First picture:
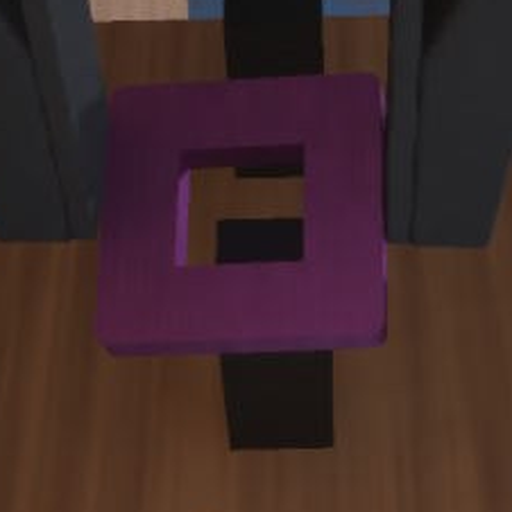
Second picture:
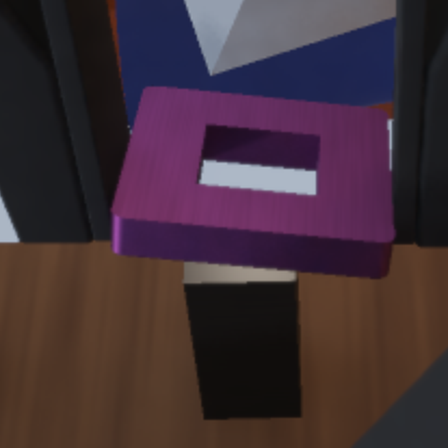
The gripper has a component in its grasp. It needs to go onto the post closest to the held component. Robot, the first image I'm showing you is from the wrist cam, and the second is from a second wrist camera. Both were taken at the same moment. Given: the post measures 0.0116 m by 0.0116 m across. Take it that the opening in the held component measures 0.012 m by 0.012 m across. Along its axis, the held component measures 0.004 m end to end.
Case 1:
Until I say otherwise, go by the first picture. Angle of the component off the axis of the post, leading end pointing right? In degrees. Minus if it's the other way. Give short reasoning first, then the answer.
Leading end at (248, 222)
10 mm back along its center line: (229, 179)
If it were straight, that would be at (243, 152)
The difference has a component of 15.4 px left
At about 11.07 px/mm, that's 15.4 / 11.07 = 1.4 mm
Its back end leans asin(1.4 / 10) = 8° that way, so its leading end points right
Answer: 8
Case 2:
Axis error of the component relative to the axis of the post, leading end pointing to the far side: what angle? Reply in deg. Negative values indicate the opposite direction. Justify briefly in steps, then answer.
Leading end at (248, 222)
10 mm back along its center line: (229, 179)
If it were straight, that would be at (243, 152)
The difference has a component of 23.0 px to the near side
At about 8.14 px/mm, that's 23.0 / 8.14 = 2.8 mm
Its back end leans asin(2.8 / 10) = 16° that way, so its leading end points to the far side
Answer: 16
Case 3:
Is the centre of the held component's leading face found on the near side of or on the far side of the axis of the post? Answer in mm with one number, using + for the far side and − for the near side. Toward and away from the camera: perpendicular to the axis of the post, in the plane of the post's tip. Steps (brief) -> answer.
The first picture: leading end at (248, 222), post at (273, 262)
The second picture: leading end at (257, 195), post at (240, 238)
Let g be the gap along the axis, d the offset away from the first picture's camera, and s the offset to the right in the first picture
s ≈ -2.2 mm
In the first picture it looks 4.0 mm out along the axis: 0.62 g + 0.78 d + 0.01 s = 4.0
In the second picture it looks 4.3 mm out along the axis: 0.64 g - 0.77 d + 0.03 s = 4.3
Solving: g = 6.7 mm, d = -0.1 mm
Answer: -0.1
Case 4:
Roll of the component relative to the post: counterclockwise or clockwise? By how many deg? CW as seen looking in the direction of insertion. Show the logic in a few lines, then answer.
Across its leading end, its midline runs from (114, 228) to (386, 215)
Matched to the post, that would run from (113, 234) to (385, 210)
So it's rolled about 3° clockwise
Answer: clockwise, 3°
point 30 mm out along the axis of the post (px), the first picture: (260, 41)
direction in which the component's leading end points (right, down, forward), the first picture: [0.12, 0.38, 0.92]
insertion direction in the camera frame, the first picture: [0.00, 0.64, 0.77]
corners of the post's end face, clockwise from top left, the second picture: (188, 199), (294, 196), (295, 280), (183, 283)
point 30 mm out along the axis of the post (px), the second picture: (219, 26)
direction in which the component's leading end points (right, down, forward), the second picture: [-0.11, 0.83, 0.55]
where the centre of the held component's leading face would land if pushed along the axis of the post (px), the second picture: (260, 236)
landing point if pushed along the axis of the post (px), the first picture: (251, 264)
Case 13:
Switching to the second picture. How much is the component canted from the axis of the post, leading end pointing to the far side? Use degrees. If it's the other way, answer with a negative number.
-16
